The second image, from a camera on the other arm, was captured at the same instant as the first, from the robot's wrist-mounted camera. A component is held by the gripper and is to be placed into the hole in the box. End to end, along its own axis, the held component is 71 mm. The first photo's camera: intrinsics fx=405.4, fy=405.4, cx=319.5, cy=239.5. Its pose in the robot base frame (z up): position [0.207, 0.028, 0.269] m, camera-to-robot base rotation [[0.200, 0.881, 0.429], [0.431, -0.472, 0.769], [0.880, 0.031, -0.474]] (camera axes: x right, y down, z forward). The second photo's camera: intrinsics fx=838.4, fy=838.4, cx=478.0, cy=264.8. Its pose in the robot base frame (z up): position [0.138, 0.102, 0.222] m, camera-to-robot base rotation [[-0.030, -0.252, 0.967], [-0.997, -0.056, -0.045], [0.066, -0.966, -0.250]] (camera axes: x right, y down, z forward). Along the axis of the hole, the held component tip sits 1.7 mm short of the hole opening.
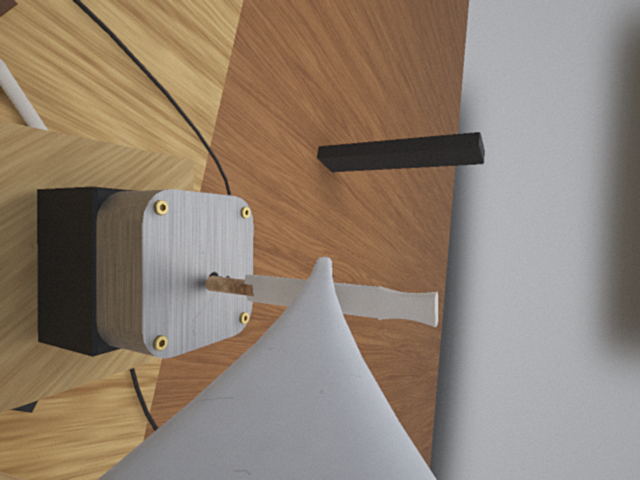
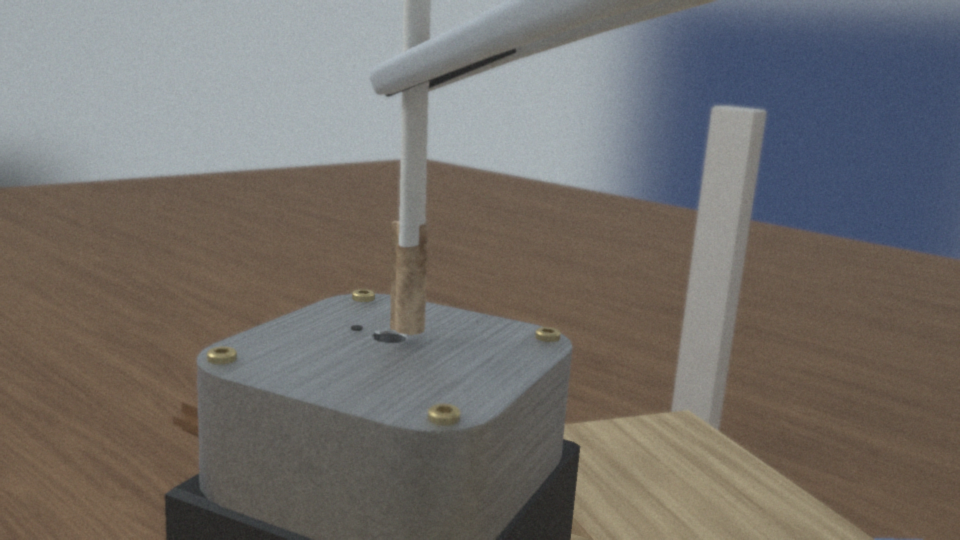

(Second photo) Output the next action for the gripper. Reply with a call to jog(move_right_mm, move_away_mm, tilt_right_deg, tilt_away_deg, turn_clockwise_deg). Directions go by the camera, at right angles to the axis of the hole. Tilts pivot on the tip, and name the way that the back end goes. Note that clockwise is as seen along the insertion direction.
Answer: jog(-3.2, 1.3, 1, -2, 14)
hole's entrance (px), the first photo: (214, 280)
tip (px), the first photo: (210, 283)
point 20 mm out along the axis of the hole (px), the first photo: (263, 285)
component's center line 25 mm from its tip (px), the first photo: (276, 291)
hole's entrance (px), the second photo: (390, 336)
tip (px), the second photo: (410, 330)
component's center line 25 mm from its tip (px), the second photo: (413, 177)
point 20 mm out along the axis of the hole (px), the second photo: (395, 217)
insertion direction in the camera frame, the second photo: [-0.07, 0.97, 0.25]
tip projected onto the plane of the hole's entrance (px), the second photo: (409, 340)
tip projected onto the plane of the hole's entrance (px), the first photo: (206, 283)
